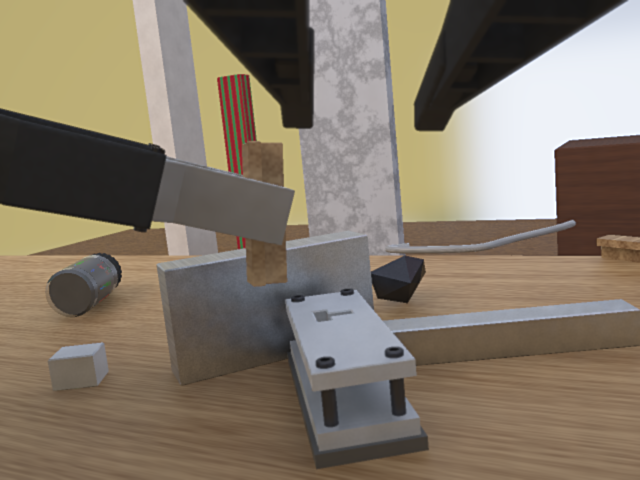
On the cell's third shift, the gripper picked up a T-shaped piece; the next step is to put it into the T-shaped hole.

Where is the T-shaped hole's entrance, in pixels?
(333,313)
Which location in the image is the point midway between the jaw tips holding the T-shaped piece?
(278,212)
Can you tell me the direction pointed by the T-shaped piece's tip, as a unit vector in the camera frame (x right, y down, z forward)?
[0.03, 1.00, 0.07]
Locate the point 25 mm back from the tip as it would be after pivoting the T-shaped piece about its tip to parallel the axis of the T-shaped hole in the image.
(261,223)
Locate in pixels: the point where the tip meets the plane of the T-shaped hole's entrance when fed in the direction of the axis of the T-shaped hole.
(272,320)
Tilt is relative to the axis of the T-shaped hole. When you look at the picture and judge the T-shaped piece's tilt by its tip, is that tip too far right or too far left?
The tip is too far left.
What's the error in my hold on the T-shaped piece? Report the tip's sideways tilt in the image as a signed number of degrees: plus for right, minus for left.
-4°
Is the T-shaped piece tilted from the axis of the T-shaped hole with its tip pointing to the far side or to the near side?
near side
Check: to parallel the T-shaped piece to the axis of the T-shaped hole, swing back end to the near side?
yes
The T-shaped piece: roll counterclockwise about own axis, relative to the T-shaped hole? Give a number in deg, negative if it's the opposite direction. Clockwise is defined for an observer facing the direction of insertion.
+8
